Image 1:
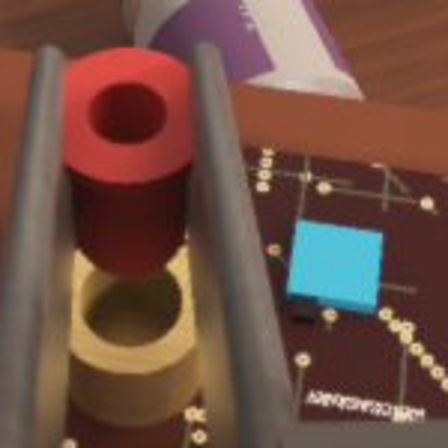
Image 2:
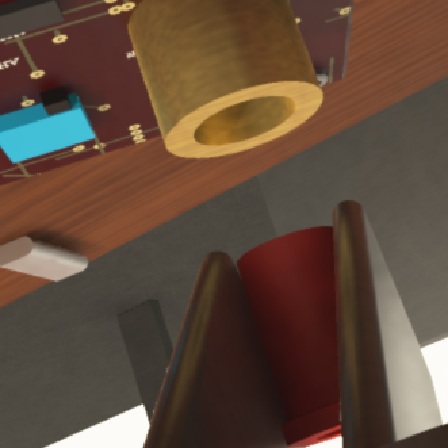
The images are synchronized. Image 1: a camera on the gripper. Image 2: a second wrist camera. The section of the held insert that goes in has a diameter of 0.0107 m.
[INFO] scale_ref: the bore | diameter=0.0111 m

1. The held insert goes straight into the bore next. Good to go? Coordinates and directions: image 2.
Yes. It's lined up and straight, so guide it straight in.

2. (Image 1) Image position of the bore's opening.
(130, 300)

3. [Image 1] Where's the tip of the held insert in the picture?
(129, 229)

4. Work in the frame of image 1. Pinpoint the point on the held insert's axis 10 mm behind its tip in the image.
(128, 171)

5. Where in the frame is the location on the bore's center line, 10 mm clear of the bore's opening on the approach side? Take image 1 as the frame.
(129, 251)

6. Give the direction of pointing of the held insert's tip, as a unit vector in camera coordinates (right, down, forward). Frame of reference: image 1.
[0.02, 0.60, 0.80]

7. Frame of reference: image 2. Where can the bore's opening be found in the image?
(245, 121)

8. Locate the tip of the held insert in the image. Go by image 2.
(287, 247)

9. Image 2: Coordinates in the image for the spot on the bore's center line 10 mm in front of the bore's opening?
(275, 210)

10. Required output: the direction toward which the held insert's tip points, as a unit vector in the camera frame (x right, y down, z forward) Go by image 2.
[-0.32, -0.91, 0.25]

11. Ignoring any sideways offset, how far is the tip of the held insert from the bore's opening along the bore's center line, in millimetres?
14 mm

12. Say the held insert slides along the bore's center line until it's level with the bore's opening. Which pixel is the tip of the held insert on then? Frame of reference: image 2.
(244, 122)

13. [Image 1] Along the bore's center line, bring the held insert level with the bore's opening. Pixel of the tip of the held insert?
(131, 299)
